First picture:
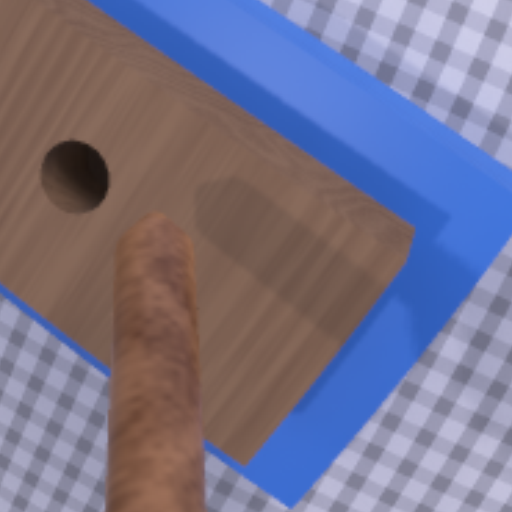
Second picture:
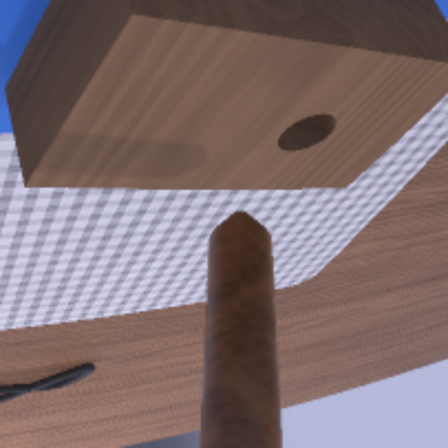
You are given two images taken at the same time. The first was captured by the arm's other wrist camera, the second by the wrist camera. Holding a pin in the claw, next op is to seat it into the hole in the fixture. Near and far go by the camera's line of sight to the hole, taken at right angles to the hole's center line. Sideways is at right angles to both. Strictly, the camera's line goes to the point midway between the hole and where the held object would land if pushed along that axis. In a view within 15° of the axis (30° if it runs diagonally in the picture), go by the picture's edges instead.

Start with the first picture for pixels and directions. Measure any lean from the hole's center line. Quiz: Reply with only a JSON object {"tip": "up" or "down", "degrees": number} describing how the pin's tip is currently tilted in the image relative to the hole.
{"tip": "up", "degrees": 32}
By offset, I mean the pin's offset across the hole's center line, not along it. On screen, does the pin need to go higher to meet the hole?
Yes
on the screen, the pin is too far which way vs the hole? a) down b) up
a
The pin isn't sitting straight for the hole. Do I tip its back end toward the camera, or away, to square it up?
Away
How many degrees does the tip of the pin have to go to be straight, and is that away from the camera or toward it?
2°, toward the camera
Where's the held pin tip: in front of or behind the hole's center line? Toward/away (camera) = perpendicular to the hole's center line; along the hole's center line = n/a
in front
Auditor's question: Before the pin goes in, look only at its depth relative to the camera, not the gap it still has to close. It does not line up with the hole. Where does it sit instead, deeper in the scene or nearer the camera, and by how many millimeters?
Nearer the camera, 17.7 mm
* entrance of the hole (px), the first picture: [74, 177]
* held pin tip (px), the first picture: [154, 222]
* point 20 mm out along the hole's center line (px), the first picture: [30, 196]
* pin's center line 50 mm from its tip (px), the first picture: [155, 454]
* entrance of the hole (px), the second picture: [307, 133]
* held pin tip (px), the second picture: [240, 219]
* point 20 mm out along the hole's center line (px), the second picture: [340, 205]
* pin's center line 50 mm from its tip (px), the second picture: [241, 404]
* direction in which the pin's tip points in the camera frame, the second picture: [0.00, -0.46, 0.89]
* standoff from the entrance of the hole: 17.2 mm
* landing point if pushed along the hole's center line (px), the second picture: [215, 153]
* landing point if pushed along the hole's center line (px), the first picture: [183, 202]
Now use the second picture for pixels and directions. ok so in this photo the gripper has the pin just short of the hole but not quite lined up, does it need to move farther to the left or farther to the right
farther to the right
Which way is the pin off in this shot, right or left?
It's off to the left.
